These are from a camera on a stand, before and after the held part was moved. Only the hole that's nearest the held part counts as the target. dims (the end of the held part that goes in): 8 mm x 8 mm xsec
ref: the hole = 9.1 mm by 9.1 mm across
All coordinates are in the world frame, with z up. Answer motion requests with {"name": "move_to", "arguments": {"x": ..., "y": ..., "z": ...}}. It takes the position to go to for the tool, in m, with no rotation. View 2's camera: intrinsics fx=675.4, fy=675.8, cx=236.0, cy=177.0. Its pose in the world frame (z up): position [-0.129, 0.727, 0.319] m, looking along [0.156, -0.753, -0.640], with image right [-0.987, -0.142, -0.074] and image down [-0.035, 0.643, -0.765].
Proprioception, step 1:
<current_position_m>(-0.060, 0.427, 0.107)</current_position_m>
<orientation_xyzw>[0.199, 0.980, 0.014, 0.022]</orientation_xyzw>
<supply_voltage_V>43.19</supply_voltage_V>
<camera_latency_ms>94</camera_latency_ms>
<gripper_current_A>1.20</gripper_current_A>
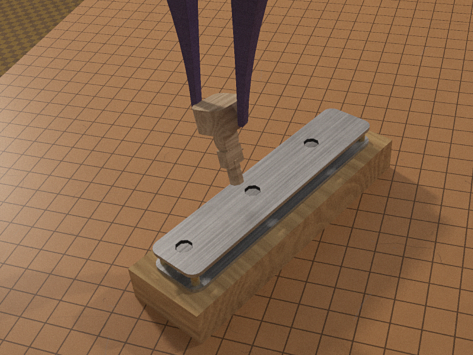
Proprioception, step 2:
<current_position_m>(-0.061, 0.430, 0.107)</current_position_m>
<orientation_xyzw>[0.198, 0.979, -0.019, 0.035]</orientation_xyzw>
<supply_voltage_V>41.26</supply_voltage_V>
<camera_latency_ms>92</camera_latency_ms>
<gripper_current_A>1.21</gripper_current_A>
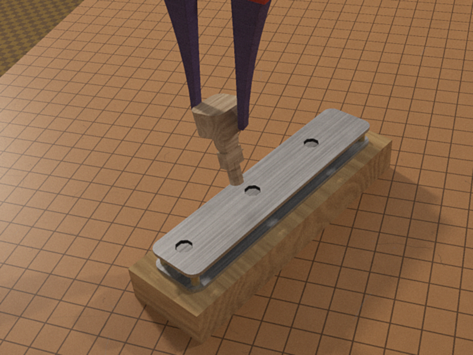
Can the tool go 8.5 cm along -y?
{"name": "move_to", "arguments": {"x": -0.061, "y": 0.345, "z": 0.107}}
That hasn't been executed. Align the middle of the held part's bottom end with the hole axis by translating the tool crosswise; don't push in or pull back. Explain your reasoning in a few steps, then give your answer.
Now at (-0.061, 0.430, 0.107)
Move by (-0.007, -0.010, 0.000)
x: -0.061 - 0.007 = -0.068
y: 0.430 - 0.010 = 0.420
z: 0.107 + 0.000 = 0.107
Answer: {"name": "move_to", "arguments": {"x": -0.068, "y": 0.420, "z": 0.107}}
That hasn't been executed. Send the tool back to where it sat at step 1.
{"name": "move_to", "arguments": {"x": -0.060, "y": 0.427, "z": 0.107}}
